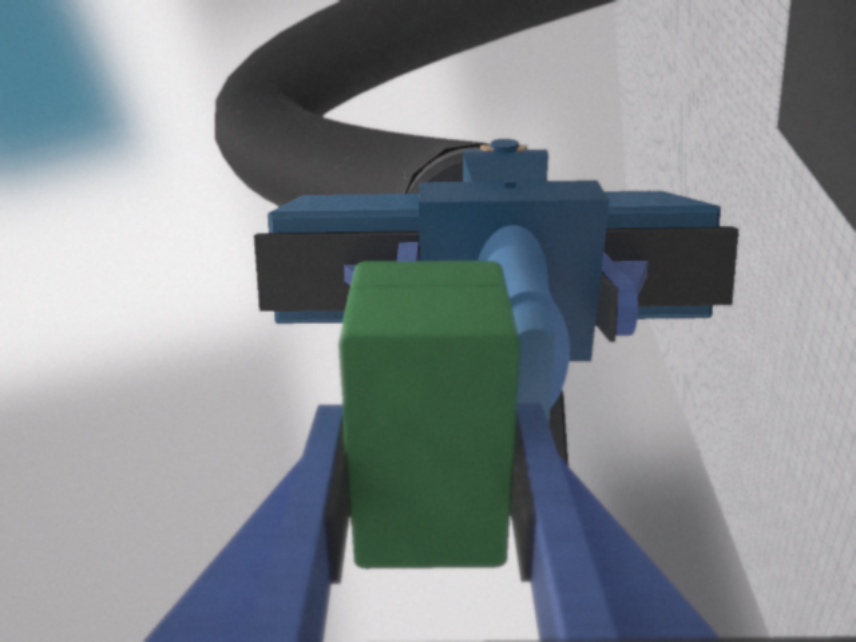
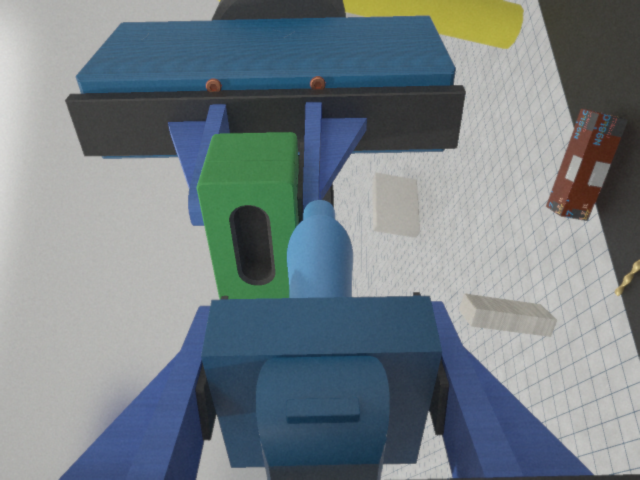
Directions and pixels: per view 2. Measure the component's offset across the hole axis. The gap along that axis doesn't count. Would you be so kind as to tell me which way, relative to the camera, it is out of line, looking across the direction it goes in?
Toward the camera
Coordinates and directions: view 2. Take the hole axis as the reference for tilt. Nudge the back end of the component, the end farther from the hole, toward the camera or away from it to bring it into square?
Toward the camera
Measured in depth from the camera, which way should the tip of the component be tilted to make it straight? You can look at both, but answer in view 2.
Away from the camera
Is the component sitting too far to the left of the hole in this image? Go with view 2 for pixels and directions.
No
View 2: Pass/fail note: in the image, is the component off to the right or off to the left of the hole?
Off to the right
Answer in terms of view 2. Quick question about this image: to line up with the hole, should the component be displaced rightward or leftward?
It should be displaced leftward.
